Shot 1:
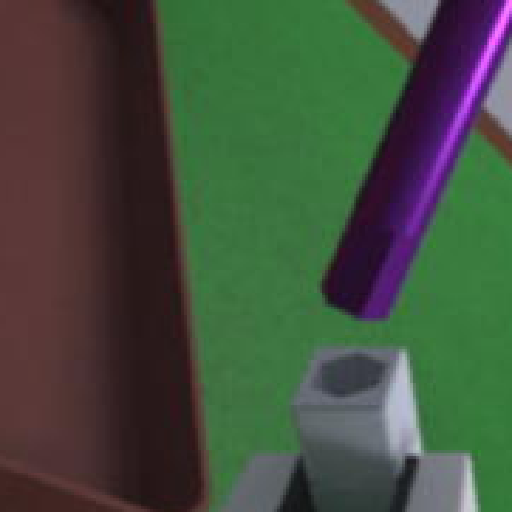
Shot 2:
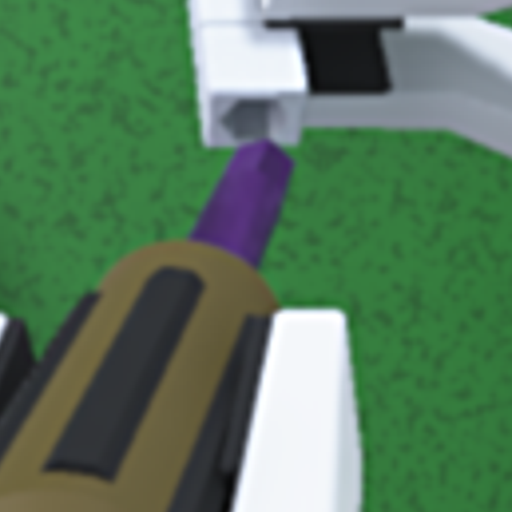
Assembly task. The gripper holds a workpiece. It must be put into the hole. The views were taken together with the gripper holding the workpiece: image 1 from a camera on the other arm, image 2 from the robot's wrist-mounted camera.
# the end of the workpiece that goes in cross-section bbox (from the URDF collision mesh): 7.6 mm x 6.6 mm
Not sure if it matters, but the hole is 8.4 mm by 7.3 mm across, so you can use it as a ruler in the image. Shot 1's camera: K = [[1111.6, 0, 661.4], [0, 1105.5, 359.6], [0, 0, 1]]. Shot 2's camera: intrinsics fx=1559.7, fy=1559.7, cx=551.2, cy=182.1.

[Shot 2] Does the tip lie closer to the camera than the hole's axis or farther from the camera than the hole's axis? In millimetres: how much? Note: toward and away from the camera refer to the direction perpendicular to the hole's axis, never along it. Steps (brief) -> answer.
Shot 2: tip at (263, 167), hole at (255, 119)
Shot 1: tip at (351, 306), hole at (349, 374)
Let g be the gap along the axis, d the offset away from shot 2's camera, and s the offset to the right in shot 2
s ≈ 0.2 mm
In shot 2 it looks 5.4 mm out along the axis: 0.75 g + 0.66 d = 5.4
In shot 1 it looks 1.6 mm across the axis (right is positive): -0.98 d - 0.17 s = 1.6
Solving: g = 8.7 mm, d = -1.7 mm
Final answer: 1.7 mm closer

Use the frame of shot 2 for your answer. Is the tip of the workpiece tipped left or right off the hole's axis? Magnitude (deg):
13° right

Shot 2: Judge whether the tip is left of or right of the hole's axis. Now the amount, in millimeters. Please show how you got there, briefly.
Tip at (263, 167), hole at (255, 119)
Gap along the axis ≈ 8.6 mm
Pushed straight in, it lands at (255, 110)
Its miss has a component of 1.6 px right
Scale that way ≈ 8.82 px/mm
Offset = 1.6 / 8.82 = 0.2 mm
Final answer: 0.2 mm right

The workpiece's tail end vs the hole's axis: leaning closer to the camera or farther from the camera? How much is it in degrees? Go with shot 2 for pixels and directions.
30° closer

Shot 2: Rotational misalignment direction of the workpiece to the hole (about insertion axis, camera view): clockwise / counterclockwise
counterclockwise
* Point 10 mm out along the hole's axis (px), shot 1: (333, 295)
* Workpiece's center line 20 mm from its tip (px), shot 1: (429, 129)
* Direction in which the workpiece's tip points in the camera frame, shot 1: [-0.45, 0.86, 0.25]
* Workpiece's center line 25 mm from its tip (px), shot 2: (219, 262)
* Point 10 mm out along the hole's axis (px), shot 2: (264, 186)
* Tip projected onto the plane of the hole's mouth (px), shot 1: (364, 374)

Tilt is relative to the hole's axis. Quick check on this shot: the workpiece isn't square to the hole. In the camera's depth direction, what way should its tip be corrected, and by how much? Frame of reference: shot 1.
Away from the camera, 9°
